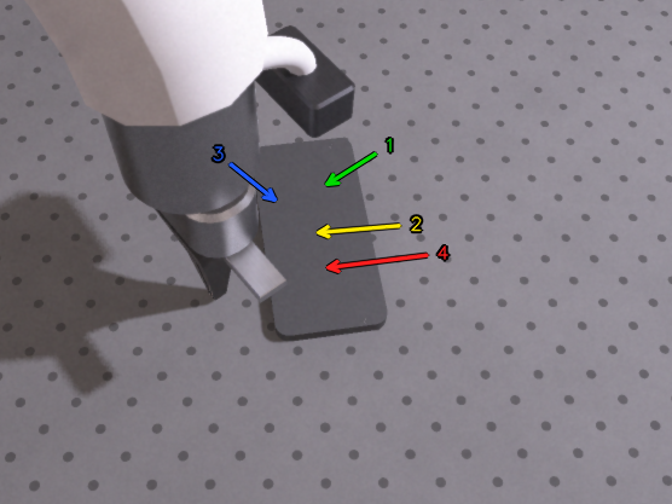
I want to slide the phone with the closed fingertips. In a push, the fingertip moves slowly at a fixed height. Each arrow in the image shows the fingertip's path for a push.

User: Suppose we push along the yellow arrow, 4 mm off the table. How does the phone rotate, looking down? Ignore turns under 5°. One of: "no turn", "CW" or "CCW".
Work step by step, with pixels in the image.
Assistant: The push goes from [399, 225] to [318, 232].
In the image, it goes mostly left.
The center of mass is at [316, 233].
The push's line passes through the center of mass.
Pushing left, through the center of mass, slides it with almost no turn.
Answer: no turn
